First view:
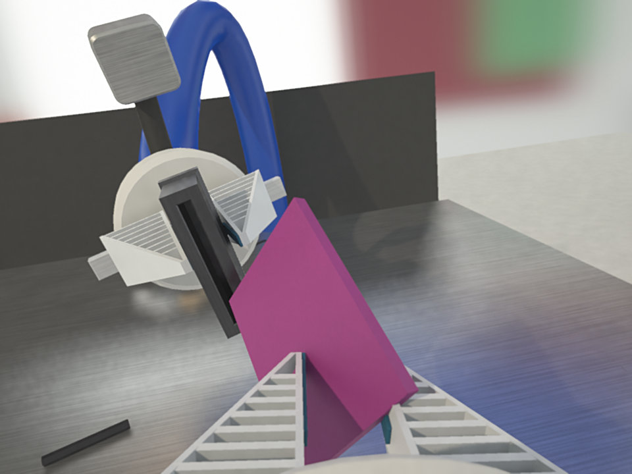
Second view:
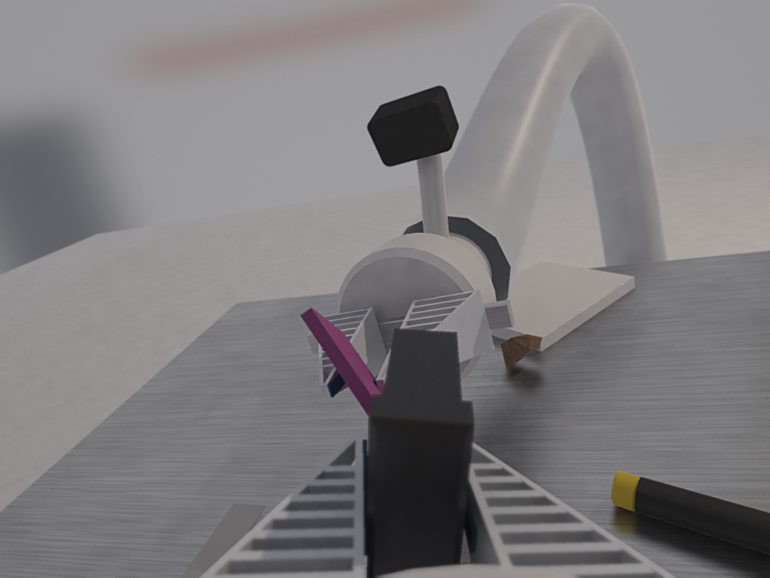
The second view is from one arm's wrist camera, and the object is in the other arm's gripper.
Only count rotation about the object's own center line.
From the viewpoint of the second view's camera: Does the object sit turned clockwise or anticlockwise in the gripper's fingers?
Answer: Anticlockwise
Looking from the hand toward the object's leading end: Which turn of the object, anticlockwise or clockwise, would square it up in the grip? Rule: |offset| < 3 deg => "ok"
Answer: Anticlockwise
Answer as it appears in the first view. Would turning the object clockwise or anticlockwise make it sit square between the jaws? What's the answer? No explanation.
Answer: Anticlockwise
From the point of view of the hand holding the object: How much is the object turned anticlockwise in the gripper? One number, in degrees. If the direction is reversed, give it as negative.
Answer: -31
